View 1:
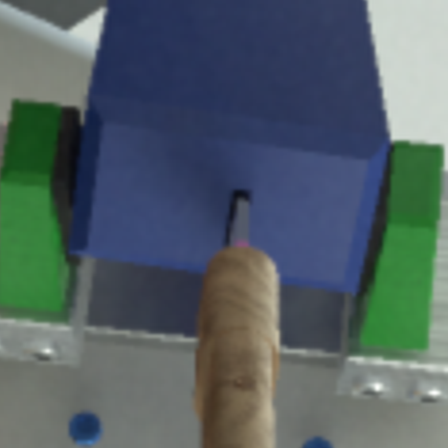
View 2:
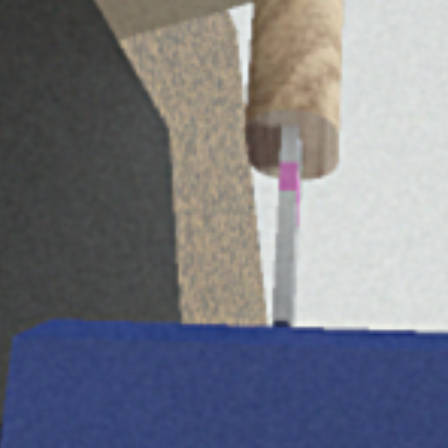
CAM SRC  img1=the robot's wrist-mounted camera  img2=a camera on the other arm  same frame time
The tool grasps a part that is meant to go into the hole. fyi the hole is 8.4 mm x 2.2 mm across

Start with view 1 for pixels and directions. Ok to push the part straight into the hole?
Yes. It's lined up and straight, so guide it straight in.
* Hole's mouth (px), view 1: [237, 222]
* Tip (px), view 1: [237, 227]
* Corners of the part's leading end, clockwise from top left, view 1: [236, 197], [248, 199], [238, 256], [226, 255]
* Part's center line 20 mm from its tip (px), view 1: [236, 312]
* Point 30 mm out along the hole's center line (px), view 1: [235, 354]
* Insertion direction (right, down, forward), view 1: [0.01, -0.50, 0.86]
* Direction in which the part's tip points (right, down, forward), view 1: [0.01, -0.50, 0.86]
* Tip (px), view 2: [282, 336]
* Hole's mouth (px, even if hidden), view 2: [280, 353]
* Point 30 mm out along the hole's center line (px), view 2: [296, 26]
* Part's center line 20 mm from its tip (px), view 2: [294, 111]
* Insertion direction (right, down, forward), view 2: [-0.06, 0.95, -0.32]
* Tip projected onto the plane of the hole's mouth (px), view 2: [281, 352]
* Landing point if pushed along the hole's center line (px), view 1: [237, 222]
